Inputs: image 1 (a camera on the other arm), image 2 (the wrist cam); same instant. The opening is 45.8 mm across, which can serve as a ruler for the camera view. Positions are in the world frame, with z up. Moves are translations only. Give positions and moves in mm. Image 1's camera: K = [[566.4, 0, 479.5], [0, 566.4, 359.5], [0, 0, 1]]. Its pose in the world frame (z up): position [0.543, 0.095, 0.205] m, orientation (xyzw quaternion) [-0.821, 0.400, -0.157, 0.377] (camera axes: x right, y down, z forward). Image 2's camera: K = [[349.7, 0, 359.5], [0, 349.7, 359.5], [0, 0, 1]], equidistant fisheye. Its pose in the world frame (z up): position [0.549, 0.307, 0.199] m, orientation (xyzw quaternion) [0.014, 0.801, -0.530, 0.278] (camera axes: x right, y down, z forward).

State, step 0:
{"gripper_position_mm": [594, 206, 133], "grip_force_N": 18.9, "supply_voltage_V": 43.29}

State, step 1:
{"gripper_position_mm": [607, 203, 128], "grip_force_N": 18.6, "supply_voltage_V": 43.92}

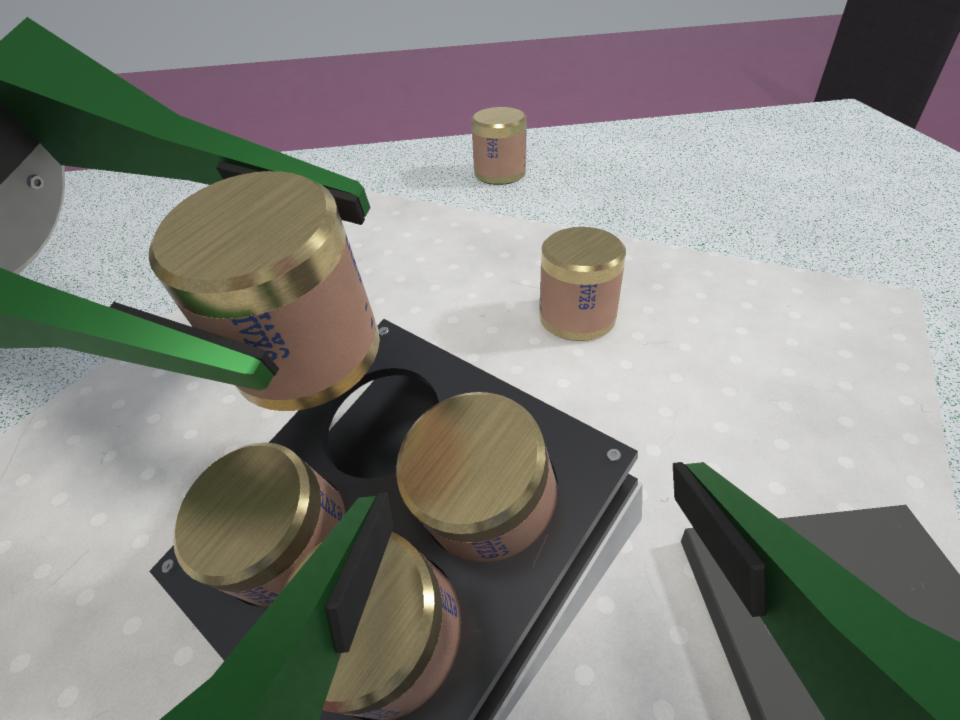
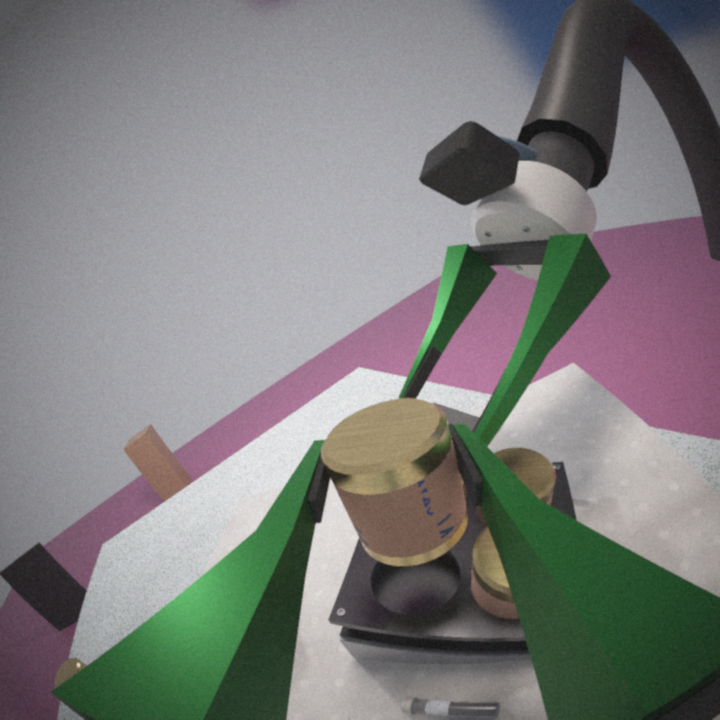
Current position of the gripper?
[607, 203, 128]
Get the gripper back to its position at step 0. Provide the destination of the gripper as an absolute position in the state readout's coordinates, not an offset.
[594, 206, 133]
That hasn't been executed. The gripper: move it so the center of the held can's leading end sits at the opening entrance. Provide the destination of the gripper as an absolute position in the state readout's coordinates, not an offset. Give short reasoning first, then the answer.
Now at [607, 203, 128]
Move by [18, -2, -44]
x: 607 + 18 = 625
y: 203 - 2 = 201
z: 128 - 44 = 84
=> [625, 201, 84]
